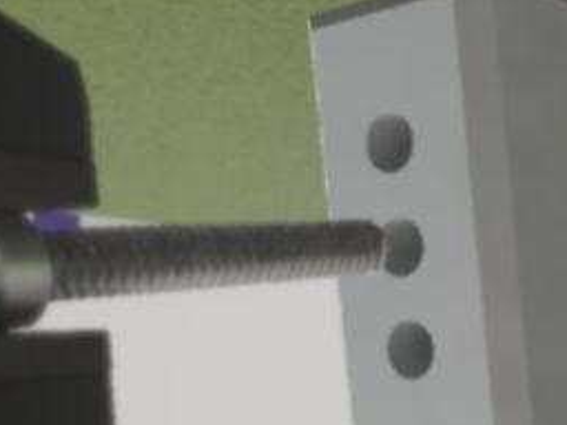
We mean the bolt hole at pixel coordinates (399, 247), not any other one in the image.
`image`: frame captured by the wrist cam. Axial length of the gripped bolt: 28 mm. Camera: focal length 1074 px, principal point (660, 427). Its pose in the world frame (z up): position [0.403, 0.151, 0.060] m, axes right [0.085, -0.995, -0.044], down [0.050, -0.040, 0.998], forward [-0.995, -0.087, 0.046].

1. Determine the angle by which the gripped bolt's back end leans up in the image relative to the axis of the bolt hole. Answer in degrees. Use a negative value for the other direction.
-5.5
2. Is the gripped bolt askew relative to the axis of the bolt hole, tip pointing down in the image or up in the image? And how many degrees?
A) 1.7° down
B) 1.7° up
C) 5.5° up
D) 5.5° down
C
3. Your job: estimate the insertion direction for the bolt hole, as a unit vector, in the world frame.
[-0.86, -0.51, -0.08]
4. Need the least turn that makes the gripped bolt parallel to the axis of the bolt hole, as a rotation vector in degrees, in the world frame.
[-3, 5, -2]
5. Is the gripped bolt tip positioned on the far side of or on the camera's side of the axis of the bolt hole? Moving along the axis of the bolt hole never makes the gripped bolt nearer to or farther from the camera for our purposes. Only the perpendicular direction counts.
Camera's side
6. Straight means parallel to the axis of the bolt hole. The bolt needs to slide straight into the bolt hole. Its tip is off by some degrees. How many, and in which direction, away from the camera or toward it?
1.9 degrees, toward the camera.
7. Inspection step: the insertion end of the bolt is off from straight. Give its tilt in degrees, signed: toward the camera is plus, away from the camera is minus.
1.9°
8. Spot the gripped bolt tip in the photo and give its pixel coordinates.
(368, 246)
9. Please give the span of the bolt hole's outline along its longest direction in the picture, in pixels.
60
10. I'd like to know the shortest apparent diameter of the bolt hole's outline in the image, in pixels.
47
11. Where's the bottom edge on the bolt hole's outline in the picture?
(398, 277)
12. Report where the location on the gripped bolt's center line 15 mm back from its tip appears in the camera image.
(188, 257)
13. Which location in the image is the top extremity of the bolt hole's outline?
(401, 217)
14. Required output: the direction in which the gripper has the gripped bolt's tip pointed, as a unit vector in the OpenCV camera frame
[0.47, -0.19, 0.86]
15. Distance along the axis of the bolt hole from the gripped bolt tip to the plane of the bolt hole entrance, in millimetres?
9.9 mm
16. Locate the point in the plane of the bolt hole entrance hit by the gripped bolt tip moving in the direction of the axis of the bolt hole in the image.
(452, 253)
